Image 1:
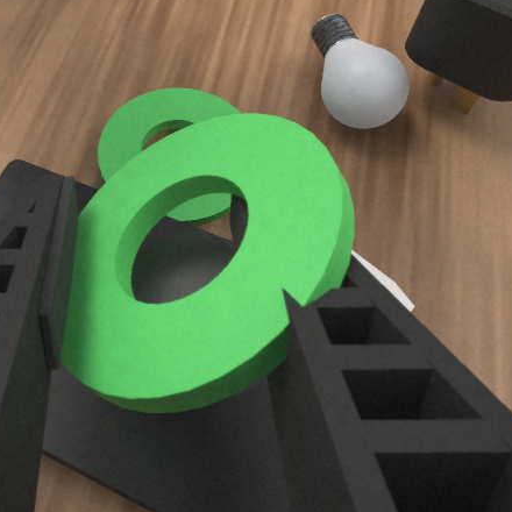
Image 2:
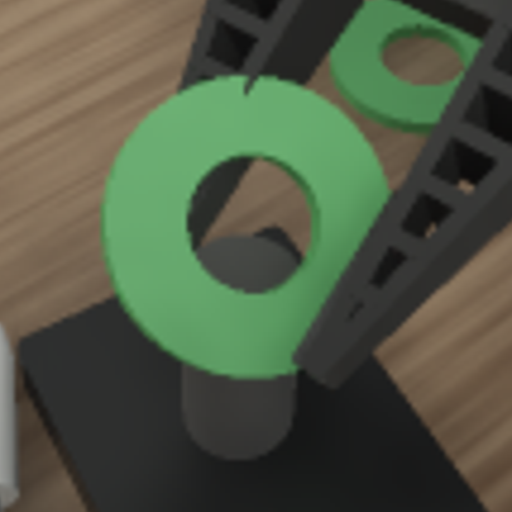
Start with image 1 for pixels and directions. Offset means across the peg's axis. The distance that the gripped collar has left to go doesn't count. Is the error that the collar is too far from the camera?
No

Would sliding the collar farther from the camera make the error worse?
No

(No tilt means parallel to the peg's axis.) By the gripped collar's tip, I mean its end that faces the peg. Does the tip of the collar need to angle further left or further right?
Further left

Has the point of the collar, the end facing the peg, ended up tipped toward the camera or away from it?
Toward the camera

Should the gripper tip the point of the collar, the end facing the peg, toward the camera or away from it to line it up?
Away from it
